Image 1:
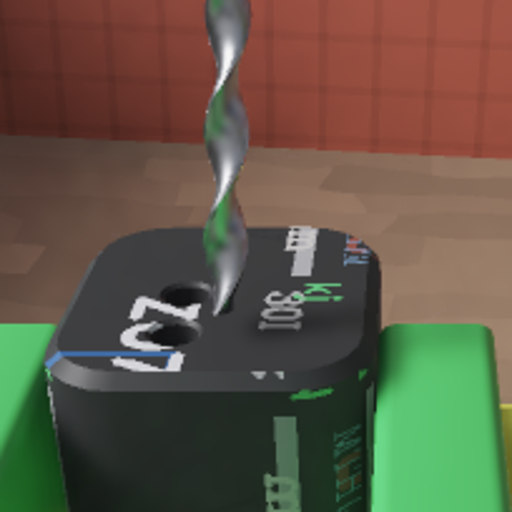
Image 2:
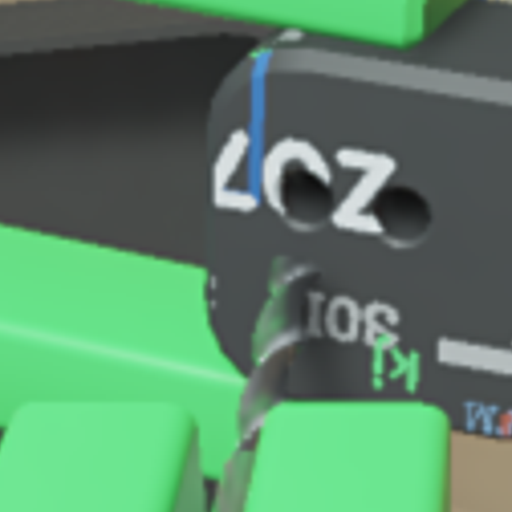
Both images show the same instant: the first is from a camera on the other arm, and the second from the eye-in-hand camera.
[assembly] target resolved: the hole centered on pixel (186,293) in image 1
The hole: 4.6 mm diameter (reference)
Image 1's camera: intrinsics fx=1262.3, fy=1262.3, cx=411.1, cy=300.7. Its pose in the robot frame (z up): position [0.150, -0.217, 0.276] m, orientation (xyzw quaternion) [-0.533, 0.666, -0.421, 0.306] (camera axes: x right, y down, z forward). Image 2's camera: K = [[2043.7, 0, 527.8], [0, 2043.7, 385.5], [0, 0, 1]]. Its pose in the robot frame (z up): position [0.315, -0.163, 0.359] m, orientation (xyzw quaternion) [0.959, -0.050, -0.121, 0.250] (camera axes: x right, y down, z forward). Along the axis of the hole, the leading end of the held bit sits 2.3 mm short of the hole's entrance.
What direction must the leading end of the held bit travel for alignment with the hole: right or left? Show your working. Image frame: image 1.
Leading end at [224, 309], hole at [186, 293]
Gap along the axis ≈ 2.3 mm
Pushed straight in, it lands at [225, 330]
Its miss has a component of 35.7 px right
Scale that way ≈ 10.36 px/mm
Offset = 35.7 / 10.36 = 3.4 mm
So: Left
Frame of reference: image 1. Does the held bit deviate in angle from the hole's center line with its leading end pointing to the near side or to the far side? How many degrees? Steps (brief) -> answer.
If it were straight, the held bit would be seen about 62° from end-on
It's seen about 74° from end-on
Its tail end leans 74 - 62 = 12° to the far side, so its leading end points to the near side
So: Near side, 12°
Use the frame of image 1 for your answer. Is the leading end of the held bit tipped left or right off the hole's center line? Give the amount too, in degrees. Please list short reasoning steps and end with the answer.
Leading end at [224, 309]
20 mm back along its center line: [227, 96]
If it were straight, that would be at [208, 106]
The difference has a component of 20.4 px right
At about 11.41 px/mm, that's 20.4 / 11.41 = 1.8 mm
Its tail end leans asin(1.8 / 20) = 5° that way, so its leading end points left
So: Left, 5°
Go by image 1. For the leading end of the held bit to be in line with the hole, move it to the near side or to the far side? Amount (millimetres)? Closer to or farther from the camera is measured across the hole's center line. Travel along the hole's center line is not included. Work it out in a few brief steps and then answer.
Image 1: leading end at [224, 309], hole at [186, 293]
Image 2: leading end at [297, 267], hole at [400, 216]
Let g be the gap along the axis, d the offset away from image 1's camera, and s the offset to the right in image 1
s ≈ 3.5 mm
In image 1 it looks -1.8 mm out along the axis: 0.89 g + 0.45 d - 0.01 s = -1.8
In image 2 it looks -4.4 mm across the axis (right is positive): 0.79 d + 0.62 s = -4.4
Solving: g = 2.2 mm, d = -8.3 mm
So: Far side, 8.3 mm
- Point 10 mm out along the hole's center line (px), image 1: [178, 201]
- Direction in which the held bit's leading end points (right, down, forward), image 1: [-0.05, 0.96, 0.27]
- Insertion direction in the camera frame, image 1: [0.00, 0.89, 0.46]
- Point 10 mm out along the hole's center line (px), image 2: [365, 267]
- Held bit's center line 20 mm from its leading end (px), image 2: [268, 401]
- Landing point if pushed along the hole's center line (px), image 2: [306, 256]
